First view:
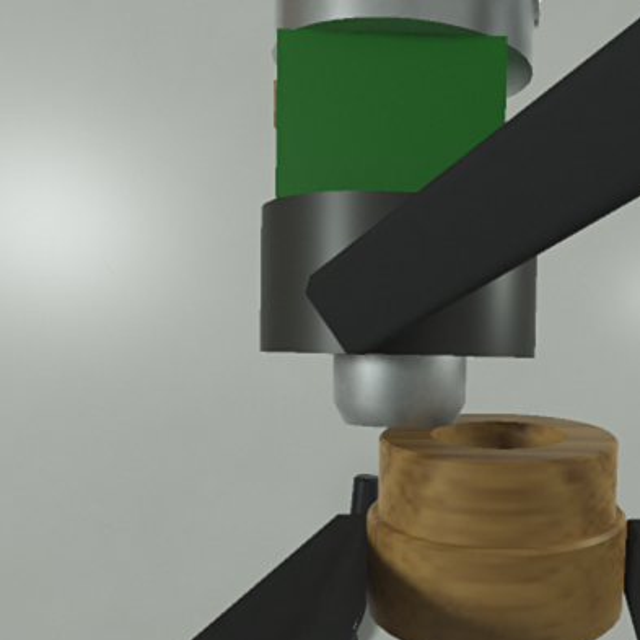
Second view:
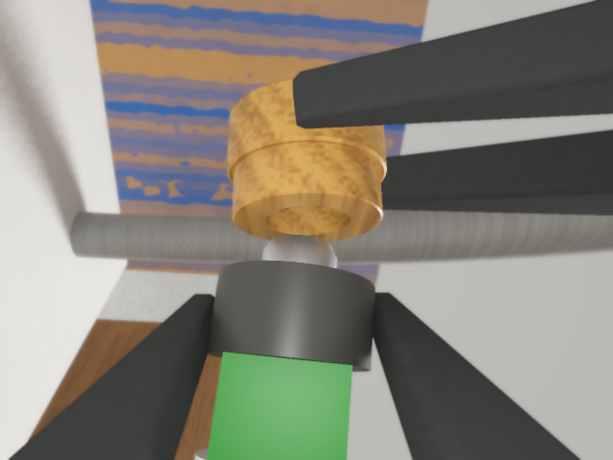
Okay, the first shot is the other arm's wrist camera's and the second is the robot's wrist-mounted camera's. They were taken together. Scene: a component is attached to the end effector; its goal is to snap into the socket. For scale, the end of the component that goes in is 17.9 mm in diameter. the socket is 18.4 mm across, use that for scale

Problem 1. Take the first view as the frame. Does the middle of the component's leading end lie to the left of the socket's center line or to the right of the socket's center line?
left
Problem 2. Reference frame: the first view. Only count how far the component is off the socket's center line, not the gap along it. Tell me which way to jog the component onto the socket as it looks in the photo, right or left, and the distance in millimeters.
Right, 13 millimeters
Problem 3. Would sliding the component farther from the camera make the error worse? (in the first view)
Yes
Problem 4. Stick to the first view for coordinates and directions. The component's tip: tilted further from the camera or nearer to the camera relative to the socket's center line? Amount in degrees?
6° nearer
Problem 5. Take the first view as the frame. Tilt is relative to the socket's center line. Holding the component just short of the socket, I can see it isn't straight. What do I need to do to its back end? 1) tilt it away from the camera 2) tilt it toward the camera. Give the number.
2
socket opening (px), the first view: [499, 434]
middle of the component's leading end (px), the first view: [399, 423]
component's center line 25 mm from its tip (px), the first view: [402, 238]
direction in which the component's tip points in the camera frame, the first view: [-0.02, 1.00, 0.04]
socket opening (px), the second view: [307, 221]
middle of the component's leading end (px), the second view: [301, 244]
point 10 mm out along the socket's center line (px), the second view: [308, 266]
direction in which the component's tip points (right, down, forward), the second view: [0.10, -0.94, 0.32]
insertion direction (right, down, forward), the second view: [-0.01, -0.95, 0.32]
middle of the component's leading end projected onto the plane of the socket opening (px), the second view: [301, 240]
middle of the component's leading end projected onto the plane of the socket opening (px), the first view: [399, 430]
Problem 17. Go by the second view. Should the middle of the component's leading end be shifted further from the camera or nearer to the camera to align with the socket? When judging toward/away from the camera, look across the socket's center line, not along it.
nearer
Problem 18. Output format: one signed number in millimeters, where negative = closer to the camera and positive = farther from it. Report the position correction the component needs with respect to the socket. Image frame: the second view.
-14
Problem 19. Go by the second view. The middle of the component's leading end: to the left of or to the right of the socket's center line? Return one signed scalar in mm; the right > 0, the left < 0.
-2
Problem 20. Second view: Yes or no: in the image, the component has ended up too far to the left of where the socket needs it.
Yes
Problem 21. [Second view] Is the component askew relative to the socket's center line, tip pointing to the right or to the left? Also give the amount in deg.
6° right
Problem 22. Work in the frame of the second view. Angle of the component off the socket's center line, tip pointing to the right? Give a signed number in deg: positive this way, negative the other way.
6
